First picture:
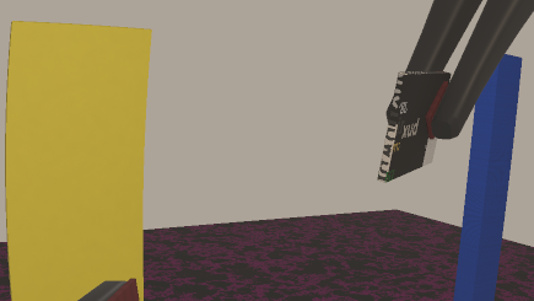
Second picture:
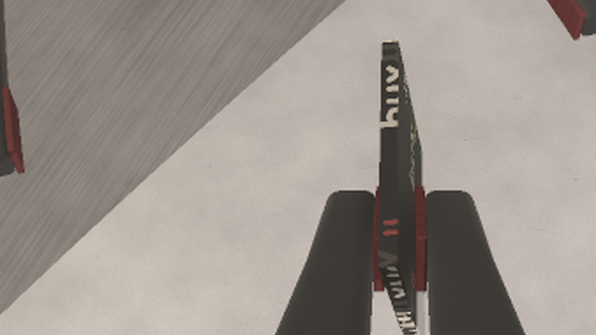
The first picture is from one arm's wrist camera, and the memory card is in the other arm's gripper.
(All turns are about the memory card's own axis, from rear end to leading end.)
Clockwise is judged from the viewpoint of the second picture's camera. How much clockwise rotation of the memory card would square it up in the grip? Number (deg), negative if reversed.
8
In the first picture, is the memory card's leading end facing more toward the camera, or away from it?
toward
